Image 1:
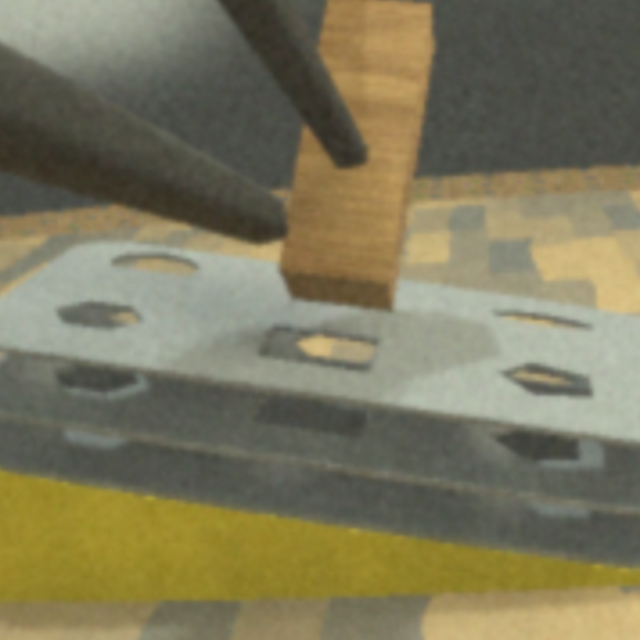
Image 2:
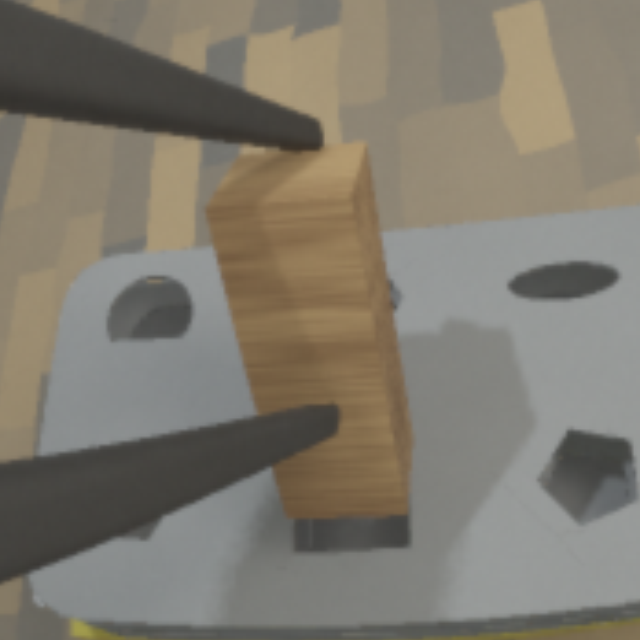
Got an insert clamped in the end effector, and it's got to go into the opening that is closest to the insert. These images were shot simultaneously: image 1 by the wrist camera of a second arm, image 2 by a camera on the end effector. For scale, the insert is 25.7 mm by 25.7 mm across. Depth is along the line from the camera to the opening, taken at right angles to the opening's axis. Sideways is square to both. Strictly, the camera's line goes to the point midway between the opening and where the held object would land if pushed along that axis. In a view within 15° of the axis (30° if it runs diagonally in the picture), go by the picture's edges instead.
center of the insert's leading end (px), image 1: [337, 291]
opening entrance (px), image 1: [319, 346]
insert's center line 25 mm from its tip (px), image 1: [353, 194]
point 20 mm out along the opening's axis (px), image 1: [328, 266]
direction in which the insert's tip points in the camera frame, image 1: [-0.14, 0.97, -0.17]
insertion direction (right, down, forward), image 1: [-0.13, 0.92, 0.36]
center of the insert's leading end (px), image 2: [352, 477]
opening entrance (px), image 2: [351, 495]
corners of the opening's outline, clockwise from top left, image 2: [297, 446], [405, 440], [409, 546], [296, 551]
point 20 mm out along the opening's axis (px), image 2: [335, 470]
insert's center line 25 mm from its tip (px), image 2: [333, 387]
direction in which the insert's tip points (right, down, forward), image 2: [0.13, 0.93, 0.35]
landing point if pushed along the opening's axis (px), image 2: [363, 494]
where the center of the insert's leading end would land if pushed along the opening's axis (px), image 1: [331, 347]

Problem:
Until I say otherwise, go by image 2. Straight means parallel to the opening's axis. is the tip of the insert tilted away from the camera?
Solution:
no

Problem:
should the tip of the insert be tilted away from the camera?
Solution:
yes

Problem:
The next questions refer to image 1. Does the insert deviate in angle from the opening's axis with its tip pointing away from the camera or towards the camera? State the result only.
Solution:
towards

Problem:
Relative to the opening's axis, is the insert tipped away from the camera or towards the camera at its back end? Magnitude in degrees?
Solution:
31° away

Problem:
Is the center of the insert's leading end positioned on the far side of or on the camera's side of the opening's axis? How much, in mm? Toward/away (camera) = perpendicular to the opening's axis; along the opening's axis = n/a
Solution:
0.2 mm to the camera's side
